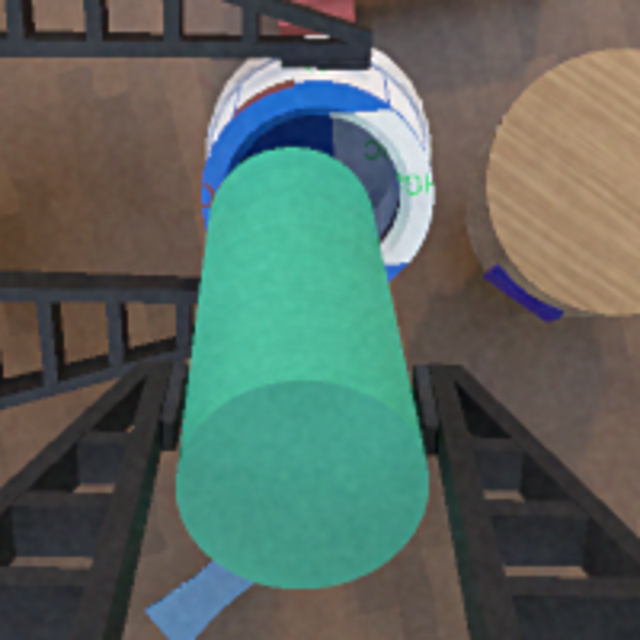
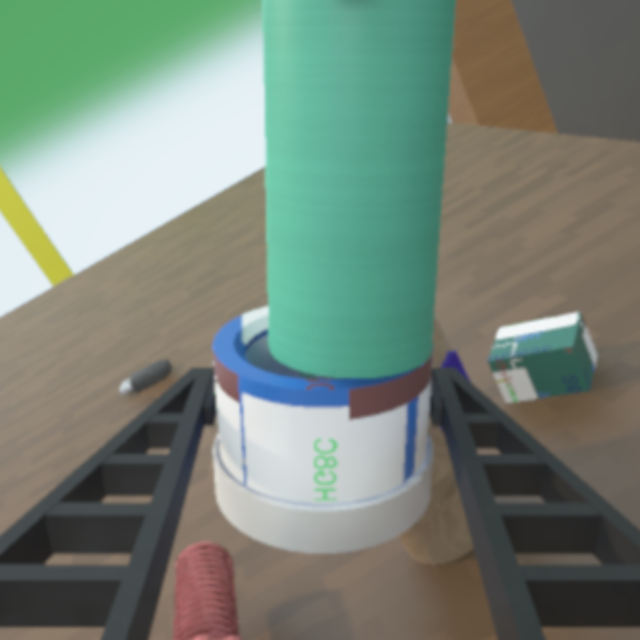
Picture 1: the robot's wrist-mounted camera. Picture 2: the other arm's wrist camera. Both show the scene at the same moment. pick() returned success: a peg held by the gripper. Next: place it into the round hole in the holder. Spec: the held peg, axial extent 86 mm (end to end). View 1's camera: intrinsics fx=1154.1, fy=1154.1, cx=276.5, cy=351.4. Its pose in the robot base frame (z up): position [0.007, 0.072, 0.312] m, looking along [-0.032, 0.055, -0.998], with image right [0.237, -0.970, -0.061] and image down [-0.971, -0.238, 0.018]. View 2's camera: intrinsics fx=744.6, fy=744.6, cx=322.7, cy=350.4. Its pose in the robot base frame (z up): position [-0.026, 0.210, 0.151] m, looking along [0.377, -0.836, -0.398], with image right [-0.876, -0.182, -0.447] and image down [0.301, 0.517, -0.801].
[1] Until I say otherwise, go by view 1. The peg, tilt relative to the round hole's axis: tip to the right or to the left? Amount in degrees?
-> 3 degrees left
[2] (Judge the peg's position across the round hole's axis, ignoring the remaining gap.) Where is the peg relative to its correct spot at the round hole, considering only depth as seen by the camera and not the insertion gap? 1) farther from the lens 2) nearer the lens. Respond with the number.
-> 1
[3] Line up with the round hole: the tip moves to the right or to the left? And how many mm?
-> 5 mm right
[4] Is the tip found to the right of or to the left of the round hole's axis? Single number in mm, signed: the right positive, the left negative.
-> -5
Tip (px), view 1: [291, 227]
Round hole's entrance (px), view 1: [316, 199]
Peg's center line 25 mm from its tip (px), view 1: [293, 282]
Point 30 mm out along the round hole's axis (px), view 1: [314, 262]
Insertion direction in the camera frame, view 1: [0.04, -0.46, 0.89]
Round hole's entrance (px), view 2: [323, 339]
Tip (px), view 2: [350, 345]
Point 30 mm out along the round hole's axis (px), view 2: [323, 189]
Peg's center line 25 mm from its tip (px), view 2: [353, 216]
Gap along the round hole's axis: 1 mm
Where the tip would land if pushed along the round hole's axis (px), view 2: [350, 349]
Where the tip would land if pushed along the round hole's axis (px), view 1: [291, 225]
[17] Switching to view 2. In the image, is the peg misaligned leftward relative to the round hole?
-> No
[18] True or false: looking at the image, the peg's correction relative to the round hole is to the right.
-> False
